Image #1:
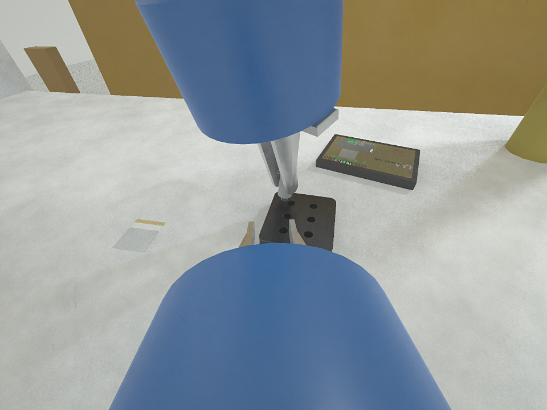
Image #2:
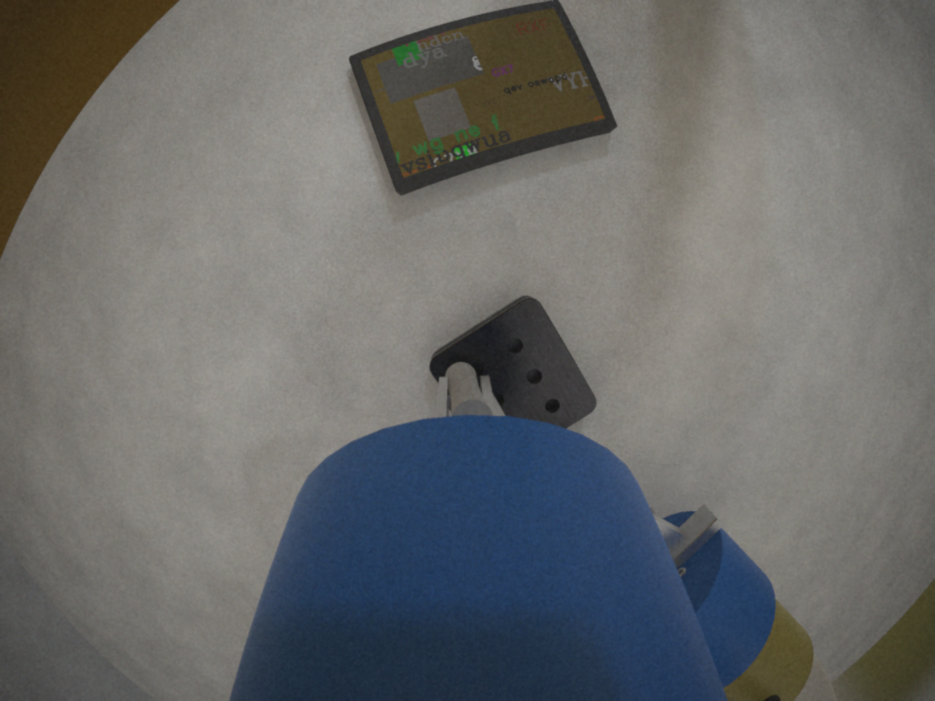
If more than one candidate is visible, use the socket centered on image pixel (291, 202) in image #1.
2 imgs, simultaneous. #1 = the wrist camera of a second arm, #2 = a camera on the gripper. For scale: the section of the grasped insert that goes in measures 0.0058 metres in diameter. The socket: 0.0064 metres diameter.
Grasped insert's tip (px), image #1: (284, 199)
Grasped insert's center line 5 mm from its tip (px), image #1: (284, 195)
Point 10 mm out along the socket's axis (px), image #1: (291, 193)
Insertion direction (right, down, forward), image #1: [0.02, 0.75, 0.66]
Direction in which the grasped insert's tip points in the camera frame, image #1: [-0.04, 0.72, 0.70]
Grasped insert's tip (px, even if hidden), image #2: (459, 372)
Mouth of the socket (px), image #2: (476, 370)
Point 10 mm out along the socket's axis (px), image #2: (477, 376)
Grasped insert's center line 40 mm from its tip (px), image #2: (468, 405)
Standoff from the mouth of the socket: 0 mm
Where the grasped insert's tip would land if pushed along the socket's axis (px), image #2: (459, 372)
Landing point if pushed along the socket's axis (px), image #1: (284, 199)
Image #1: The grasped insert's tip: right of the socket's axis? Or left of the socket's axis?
Left
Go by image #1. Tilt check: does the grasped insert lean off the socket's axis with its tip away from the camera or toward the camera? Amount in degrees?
Away, 2°
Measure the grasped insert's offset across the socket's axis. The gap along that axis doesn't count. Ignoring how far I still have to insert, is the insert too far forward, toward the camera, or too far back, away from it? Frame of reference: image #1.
It's too far back.
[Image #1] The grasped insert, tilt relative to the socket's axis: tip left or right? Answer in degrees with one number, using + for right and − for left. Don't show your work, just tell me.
-4
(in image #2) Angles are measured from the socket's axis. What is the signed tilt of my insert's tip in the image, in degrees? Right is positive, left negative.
-4°
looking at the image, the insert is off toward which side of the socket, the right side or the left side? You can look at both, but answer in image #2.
the left side
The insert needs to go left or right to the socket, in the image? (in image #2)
Right
